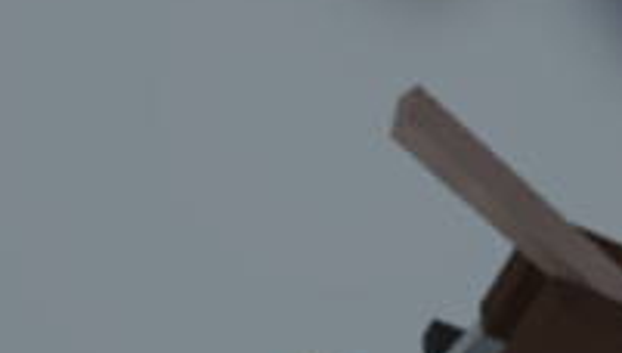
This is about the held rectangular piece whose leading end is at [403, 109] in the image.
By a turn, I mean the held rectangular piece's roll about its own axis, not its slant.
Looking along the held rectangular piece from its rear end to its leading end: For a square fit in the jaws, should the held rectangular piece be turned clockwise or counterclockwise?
clockwise
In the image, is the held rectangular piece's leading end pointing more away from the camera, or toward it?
toward
